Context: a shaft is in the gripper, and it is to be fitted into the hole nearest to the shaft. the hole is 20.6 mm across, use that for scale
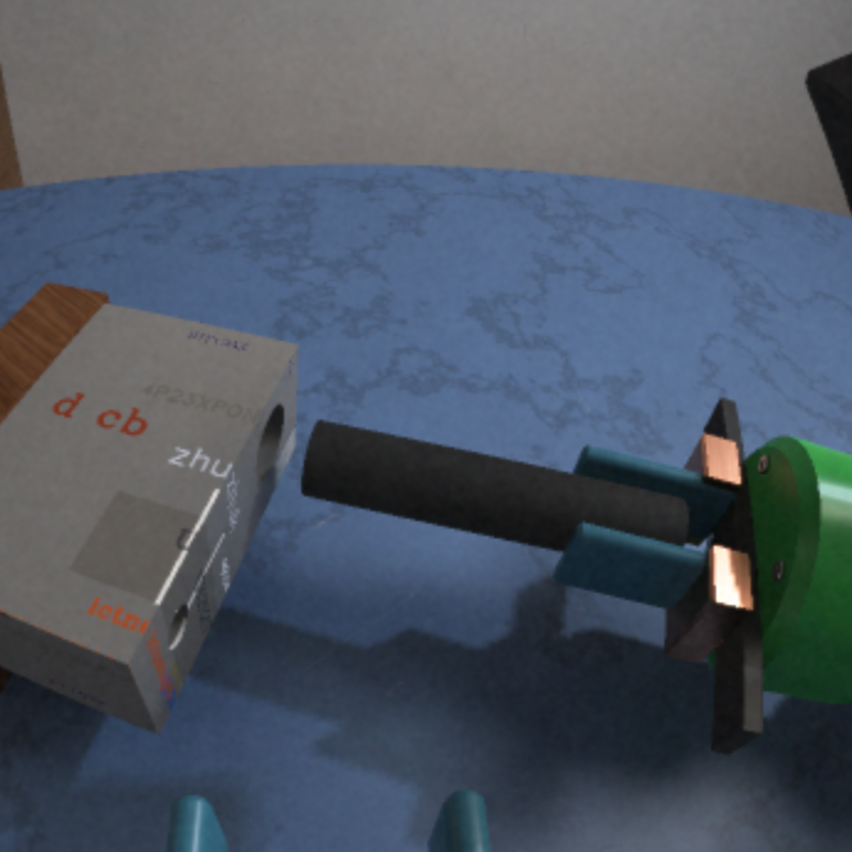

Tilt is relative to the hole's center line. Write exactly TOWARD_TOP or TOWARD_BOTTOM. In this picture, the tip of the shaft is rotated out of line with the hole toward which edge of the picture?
TOWARD_BOTTOM

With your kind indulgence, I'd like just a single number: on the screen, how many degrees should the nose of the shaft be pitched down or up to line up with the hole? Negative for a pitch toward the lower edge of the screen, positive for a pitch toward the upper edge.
+3°

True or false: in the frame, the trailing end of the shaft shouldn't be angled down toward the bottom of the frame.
False
